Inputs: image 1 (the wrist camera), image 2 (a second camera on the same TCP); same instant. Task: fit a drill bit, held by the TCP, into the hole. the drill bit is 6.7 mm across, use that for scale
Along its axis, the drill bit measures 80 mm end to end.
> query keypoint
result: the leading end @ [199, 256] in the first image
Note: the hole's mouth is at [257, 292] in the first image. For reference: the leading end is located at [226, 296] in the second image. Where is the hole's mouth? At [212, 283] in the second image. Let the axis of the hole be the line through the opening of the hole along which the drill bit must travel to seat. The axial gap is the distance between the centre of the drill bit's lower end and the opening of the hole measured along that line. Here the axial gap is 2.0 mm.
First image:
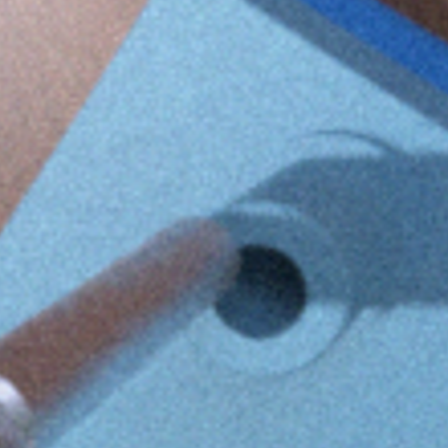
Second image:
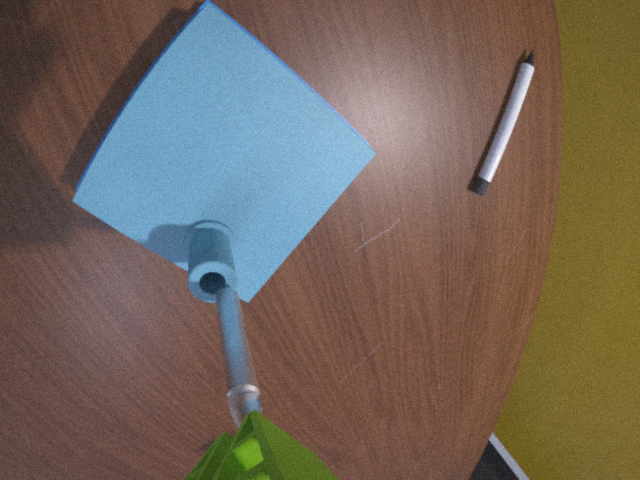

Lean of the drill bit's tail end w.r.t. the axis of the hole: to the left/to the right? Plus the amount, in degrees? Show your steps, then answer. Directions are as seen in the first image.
Leading end at [199, 256]
30 mm back along its center line: [22, 392]
If it were straight, that would be at [16, 374]
The difference has a component of 5.7 px to the right
At about 16.64 px/mm, that's 5.7 / 16.64 = 0.3 mm
Its tail end leans asin(0.3 / 30) = 1° that way, so its leading end points to the left
So: right, 1 deg
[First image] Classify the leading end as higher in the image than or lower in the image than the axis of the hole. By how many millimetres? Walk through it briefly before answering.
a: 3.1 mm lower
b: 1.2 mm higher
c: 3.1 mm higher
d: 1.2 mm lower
Leading end at [199, 256], hole at [257, 292]
Gap along the axis ≈ 2.0 mm
Pushed straight in, it lands at [207, 250]
Its miss has a component of 38.4 px toward the top of the picture
Scale that way ≈ 12.33 px/mm
Offset = 38.4 / 12.33 = 3.1 mm
So: c
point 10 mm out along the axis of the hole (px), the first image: [215, 328]
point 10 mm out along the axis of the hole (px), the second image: [214, 305]
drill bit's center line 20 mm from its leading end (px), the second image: [234, 344]
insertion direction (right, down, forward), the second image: [-0.32, -0.43, 0.84]
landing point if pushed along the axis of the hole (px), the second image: [226, 291]
